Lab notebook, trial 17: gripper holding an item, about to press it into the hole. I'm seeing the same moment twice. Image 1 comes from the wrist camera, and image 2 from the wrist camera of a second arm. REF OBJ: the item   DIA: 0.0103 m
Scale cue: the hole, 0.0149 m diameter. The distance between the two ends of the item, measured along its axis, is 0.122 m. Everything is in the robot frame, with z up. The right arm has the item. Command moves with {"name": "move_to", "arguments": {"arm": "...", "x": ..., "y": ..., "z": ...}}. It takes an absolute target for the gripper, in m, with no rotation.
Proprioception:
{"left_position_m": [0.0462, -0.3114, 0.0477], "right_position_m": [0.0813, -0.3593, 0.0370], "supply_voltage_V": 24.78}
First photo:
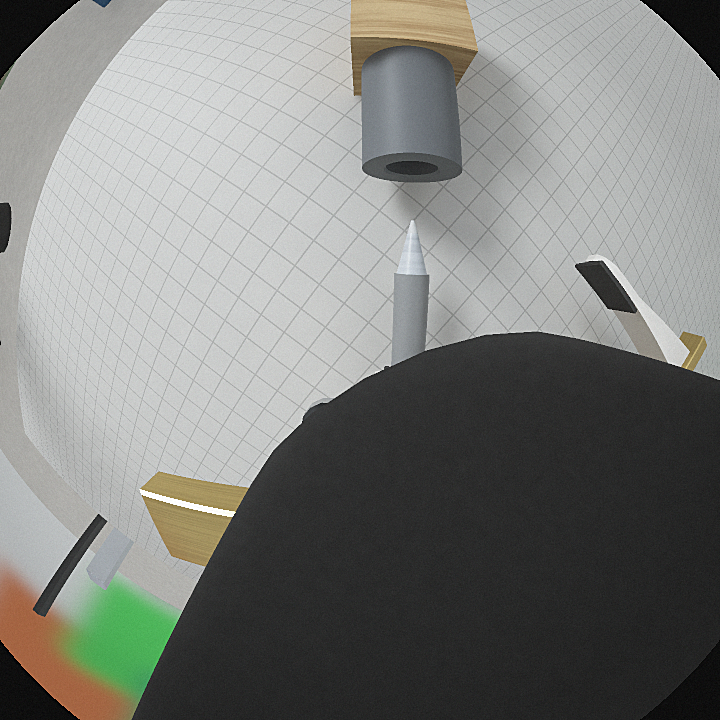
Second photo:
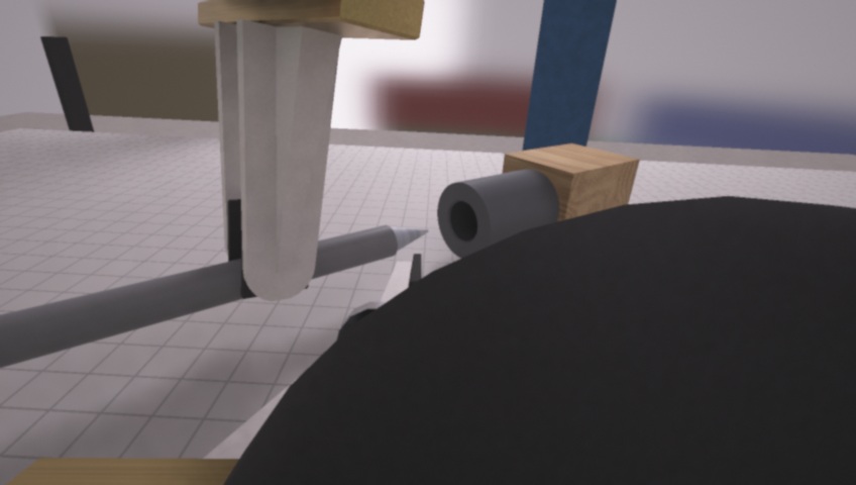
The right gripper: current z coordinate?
0.0370 m

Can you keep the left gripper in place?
{"name": "move_to", "arguments": {"arm": "left", "x": 0.0462, "y": -0.3114, "z": 0.0477}}
